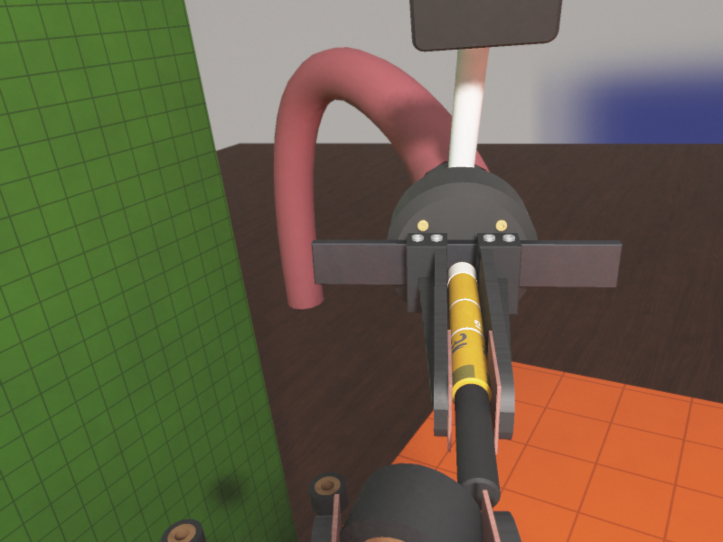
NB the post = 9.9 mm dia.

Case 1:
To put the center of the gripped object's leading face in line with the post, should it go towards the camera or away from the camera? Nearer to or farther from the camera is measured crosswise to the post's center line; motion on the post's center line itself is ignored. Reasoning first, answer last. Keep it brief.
Leading end at (422,512), post at (479,496)
Gap along the axis ≈ 4.5 mm
Pushed straight on, it lands at (423,497)
Its miss has a component of 2.5 px away from the camera
Scale that way ≈ 3.33 px/mm
Offset = 2.5 / 3.33 = 0.8 mm
Answer: towards

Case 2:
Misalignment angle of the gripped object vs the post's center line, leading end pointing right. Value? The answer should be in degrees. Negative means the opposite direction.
14
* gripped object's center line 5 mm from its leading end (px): (416,528)
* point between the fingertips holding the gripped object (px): (411,531)
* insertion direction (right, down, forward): [0.12, -0.39, 0.91]
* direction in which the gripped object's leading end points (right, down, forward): [0.36, -0.39, 0.85]
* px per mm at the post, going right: 4.4
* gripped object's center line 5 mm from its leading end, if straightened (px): (421,529)
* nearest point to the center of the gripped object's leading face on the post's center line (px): (480,511)
